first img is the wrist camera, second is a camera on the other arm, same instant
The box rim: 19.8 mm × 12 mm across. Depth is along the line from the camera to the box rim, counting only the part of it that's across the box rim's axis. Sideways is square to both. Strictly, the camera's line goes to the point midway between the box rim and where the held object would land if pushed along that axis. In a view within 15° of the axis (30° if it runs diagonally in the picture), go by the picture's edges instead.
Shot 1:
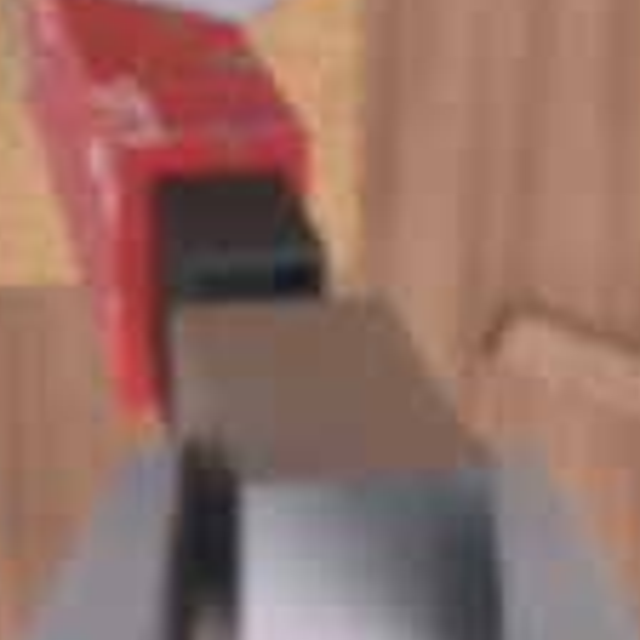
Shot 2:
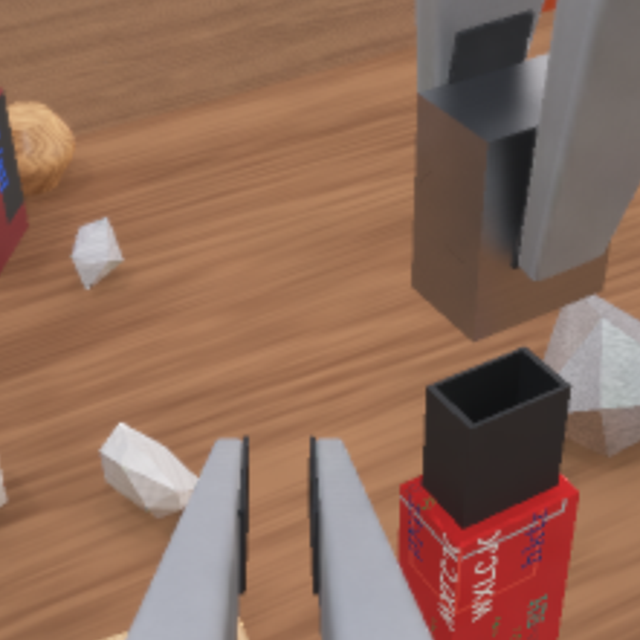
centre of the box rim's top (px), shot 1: (255, 365)
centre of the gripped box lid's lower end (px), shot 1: (279, 448)
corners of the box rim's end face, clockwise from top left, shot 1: (181, 256), (327, 247), (327, 471), (184, 482)
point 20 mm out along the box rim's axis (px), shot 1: (298, 462)
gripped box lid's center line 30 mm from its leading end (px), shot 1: (358, 629)
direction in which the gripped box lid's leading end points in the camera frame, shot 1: [-0.20, -0.30, 0.93]
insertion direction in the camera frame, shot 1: [-0.20, -0.30, 0.93]
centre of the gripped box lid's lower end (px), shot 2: (506, 290)
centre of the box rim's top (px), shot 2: (498, 385)
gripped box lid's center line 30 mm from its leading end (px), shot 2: (522, 111)
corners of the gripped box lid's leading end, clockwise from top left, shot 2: (411, 288), (536, 241), (603, 292), (473, 344)
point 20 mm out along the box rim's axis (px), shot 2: (507, 285)
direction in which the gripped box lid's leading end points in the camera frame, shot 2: [0.03, 0.80, 0.60]
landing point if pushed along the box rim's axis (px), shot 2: (497, 394)
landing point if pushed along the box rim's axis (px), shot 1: (236, 350)
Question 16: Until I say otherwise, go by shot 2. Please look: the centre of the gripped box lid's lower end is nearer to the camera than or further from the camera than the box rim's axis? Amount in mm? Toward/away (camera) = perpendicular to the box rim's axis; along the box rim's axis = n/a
nearer, 2.2 mm
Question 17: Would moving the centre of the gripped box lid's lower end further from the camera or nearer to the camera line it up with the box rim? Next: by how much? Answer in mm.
further, 2.2 mm
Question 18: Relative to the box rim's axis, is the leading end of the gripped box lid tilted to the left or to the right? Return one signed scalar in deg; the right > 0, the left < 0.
0
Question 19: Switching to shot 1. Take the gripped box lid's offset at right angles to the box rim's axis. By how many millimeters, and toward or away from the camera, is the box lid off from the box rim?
2.0 mm toward the camera.
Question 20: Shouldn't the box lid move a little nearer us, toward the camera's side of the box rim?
No
